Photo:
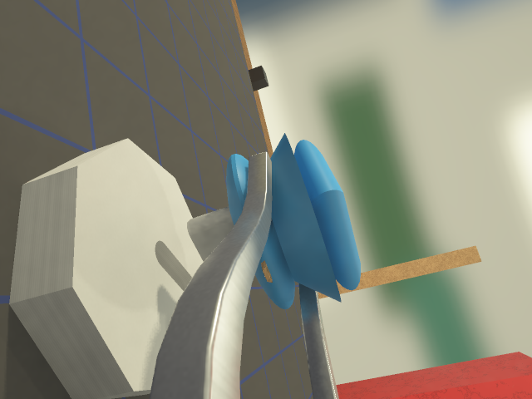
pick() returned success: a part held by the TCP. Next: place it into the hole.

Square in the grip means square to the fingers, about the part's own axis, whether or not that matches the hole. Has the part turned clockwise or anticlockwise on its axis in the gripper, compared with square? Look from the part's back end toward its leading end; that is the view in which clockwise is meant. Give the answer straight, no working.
Clockwise
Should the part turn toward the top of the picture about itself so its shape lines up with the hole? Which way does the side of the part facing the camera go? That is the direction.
No
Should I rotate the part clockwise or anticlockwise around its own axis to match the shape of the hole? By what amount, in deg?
Anticlockwise, 10°
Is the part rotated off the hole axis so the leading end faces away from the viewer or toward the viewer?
Toward
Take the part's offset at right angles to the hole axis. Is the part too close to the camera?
Yes.
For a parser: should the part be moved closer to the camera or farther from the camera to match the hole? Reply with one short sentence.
It should be moved farther from the camera.
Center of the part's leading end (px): [202, 252]
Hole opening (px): [176, 270]
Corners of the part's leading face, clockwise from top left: [187, 218], [215, 272], [215, 285], [186, 230]
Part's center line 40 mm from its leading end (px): [317, 215]
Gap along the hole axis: 1.21 cm
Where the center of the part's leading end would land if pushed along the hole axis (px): [169, 261]
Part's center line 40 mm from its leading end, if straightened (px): [318, 221]
